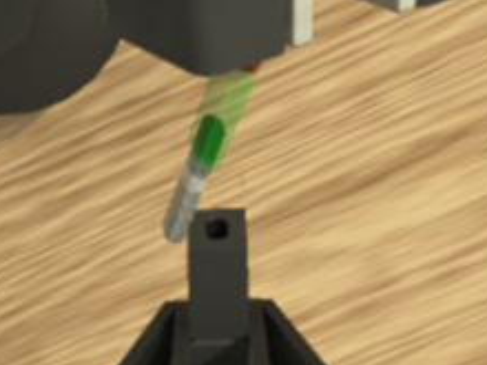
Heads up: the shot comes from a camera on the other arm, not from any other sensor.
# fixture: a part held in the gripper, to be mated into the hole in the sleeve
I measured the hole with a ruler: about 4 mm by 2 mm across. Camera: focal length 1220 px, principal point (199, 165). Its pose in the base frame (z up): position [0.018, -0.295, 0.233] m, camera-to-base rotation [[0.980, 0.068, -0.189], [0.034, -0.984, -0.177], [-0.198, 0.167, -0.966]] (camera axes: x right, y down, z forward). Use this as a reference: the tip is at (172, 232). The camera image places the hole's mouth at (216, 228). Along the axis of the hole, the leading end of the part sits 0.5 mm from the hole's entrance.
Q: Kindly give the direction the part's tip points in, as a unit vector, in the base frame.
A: [-0.35, -0.91, -0.22]
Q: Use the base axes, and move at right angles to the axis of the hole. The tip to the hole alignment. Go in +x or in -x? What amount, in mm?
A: 4 mm +x
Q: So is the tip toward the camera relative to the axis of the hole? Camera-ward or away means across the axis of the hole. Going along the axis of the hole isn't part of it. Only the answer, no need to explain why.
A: yes
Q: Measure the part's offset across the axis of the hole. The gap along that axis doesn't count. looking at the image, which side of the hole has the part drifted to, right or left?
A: left
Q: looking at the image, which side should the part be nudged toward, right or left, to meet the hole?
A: right
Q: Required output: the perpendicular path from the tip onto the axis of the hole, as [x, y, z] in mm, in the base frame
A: [3.8, 0.7, -2.1]
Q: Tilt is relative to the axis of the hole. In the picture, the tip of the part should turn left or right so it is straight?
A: right
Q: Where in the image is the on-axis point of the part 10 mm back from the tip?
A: (207, 141)
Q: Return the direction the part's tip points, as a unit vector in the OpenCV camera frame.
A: [-0.33, 0.84, 0.44]
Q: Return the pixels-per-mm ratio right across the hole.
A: 10.6
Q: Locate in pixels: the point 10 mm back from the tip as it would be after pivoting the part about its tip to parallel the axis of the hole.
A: (167, 136)
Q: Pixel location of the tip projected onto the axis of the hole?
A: (216, 223)
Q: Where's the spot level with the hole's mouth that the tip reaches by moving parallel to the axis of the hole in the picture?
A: (172, 237)
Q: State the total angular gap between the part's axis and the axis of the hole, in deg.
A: 20.8
